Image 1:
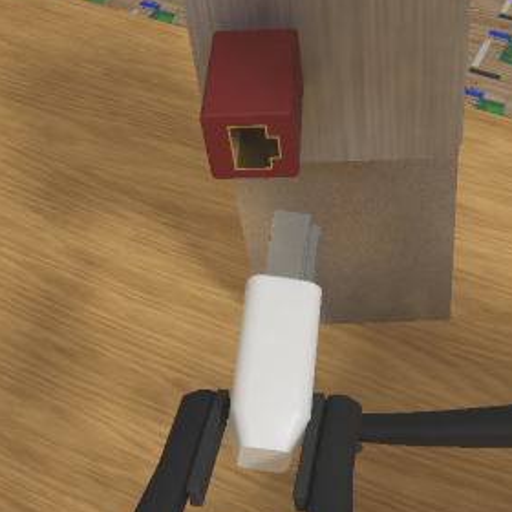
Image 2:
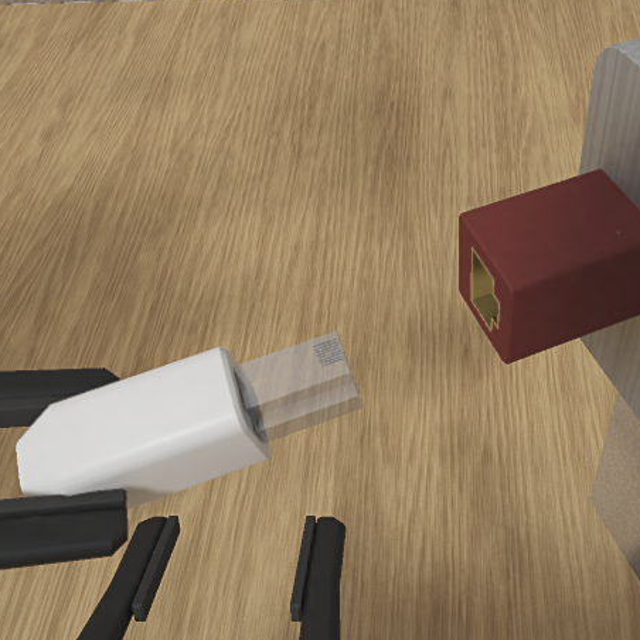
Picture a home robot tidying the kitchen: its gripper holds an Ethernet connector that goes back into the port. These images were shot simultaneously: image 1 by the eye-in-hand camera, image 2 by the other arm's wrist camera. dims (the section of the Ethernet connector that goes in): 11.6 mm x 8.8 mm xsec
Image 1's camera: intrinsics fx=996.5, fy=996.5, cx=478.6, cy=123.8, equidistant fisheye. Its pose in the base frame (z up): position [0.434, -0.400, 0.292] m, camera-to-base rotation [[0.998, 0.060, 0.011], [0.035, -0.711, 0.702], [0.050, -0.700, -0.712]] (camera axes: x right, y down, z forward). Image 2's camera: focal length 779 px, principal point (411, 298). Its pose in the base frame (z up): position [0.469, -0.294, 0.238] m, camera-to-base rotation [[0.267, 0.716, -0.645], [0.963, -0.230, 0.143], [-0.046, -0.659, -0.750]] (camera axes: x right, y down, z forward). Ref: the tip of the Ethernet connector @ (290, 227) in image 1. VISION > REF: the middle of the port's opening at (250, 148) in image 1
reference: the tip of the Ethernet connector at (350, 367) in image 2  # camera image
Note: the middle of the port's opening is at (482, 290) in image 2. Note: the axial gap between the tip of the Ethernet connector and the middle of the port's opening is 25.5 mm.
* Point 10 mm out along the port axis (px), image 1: (247, 184)
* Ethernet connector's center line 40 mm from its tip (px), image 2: (74, 464)
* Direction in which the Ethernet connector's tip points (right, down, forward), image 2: [0.94, -0.33, 0.09]
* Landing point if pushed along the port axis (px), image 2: (511, 310)
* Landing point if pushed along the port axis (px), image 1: (295, 128)
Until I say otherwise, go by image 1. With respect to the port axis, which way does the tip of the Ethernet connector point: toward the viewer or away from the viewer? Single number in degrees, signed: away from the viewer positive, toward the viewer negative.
-7
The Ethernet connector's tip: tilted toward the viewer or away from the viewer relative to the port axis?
Toward
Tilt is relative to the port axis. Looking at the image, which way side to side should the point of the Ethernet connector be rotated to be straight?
Left
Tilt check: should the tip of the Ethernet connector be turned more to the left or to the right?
left
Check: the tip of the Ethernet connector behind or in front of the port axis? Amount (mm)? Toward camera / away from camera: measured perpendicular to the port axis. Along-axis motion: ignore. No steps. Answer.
In front, 7 mm
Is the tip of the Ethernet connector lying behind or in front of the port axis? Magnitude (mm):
In front, 7 mm
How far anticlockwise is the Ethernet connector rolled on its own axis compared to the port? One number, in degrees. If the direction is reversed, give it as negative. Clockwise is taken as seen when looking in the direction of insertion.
-12
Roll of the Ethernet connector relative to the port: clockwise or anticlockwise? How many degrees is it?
Clockwise, 12 degrees
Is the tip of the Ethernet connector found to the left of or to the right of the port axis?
Right
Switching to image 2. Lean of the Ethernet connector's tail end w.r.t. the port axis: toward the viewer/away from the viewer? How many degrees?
Away, 8 degrees
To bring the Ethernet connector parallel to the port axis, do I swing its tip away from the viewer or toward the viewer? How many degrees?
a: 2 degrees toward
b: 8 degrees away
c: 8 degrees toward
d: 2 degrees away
b
